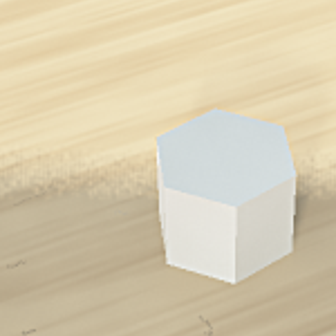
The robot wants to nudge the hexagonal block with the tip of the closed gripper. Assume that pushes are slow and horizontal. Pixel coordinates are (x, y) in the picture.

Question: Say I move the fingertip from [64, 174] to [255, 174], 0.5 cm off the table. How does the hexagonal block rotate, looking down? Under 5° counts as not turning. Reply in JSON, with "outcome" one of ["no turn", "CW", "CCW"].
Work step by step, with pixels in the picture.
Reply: In the picture, it goes mostly right.
The center of mass is at [224, 195]. Projected to the push's height, it's at [224, 219].
The push's line passes above the center of mass.
Pushing right, above the center of mass, turns it clockwise.
Answer: {"outcome": "CW"}
